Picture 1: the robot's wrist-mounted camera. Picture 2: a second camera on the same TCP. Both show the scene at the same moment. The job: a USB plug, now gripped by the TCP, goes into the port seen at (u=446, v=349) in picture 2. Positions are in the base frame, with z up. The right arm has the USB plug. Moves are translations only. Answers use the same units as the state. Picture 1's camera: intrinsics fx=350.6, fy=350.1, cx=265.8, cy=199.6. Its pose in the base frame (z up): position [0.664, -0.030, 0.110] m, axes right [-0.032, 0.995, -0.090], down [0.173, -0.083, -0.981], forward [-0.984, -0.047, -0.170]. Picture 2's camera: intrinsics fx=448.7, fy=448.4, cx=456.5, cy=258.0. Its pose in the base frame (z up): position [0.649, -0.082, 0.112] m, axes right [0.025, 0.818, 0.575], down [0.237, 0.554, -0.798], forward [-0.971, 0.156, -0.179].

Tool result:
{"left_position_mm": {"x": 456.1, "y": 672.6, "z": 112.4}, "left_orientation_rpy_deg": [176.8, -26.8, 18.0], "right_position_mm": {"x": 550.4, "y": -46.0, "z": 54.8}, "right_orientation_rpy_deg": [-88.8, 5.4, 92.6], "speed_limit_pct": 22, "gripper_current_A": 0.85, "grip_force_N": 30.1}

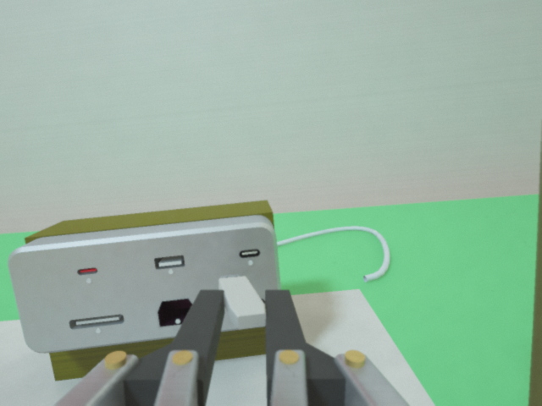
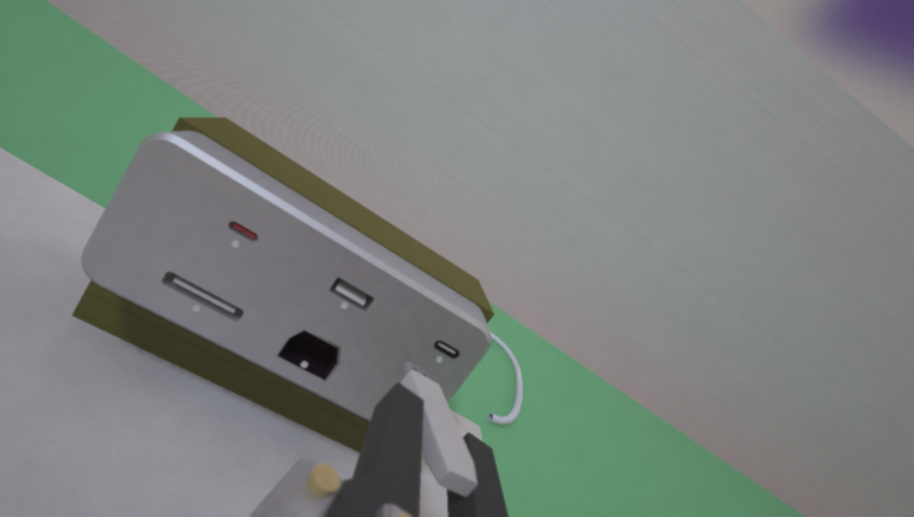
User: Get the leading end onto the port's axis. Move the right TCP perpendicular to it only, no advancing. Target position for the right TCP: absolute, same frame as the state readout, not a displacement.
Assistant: {"x": 549.4, "y": -37.1, "z": 60.3}
